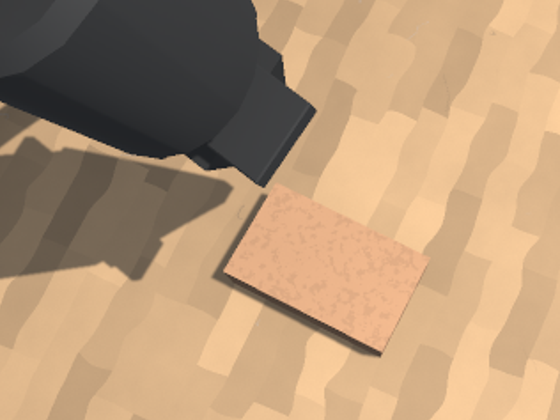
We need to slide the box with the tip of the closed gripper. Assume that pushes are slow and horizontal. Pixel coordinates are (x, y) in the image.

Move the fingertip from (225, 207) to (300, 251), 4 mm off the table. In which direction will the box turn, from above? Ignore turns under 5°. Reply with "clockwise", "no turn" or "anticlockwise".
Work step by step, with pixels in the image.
In the image, it goes mostly right.
The center of mass is at (328, 270).
The push's line passes through the center of mass.
Pushing right, through the center of mass, slides it with almost no turn.
Answer: no turn
